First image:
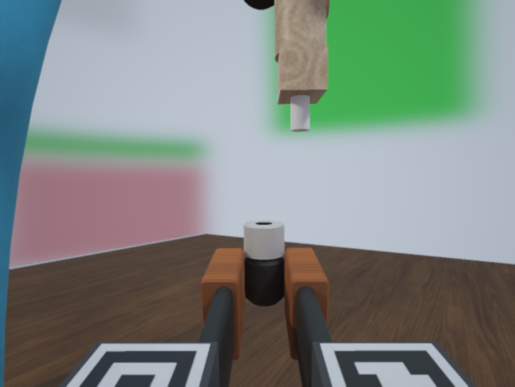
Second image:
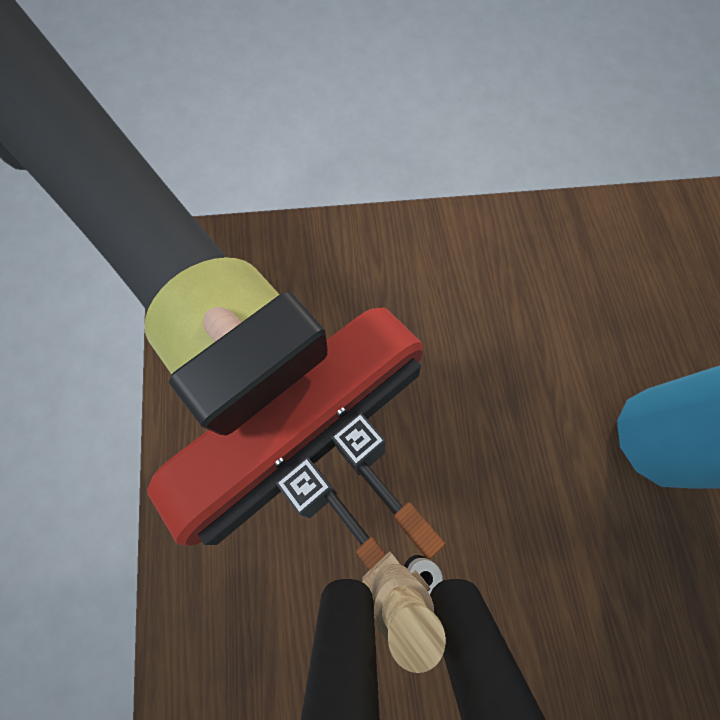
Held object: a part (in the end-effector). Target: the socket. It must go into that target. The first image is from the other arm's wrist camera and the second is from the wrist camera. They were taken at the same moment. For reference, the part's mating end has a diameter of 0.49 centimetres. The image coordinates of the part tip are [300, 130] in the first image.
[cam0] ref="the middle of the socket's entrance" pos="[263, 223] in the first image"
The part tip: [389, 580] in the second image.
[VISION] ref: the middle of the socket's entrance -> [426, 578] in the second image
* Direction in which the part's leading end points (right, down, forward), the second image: [0.00, 0.35, 0.94]
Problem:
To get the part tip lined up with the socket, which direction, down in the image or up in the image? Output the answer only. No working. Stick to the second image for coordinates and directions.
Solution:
Down
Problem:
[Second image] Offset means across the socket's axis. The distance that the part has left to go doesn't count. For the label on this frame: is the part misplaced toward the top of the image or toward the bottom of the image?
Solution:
Top
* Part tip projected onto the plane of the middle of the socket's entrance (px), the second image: [385, 569]
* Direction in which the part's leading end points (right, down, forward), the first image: [0.01, 1.00, 0.06]
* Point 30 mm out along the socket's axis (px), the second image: [440, 592]
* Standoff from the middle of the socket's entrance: 26 mm
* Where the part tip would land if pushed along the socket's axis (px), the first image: [300, 231]
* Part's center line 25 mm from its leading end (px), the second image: [396, 594]
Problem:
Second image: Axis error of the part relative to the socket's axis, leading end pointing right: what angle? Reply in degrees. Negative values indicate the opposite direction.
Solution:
0
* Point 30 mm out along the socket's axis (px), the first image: [262, 124]
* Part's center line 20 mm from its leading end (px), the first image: [300, 50]
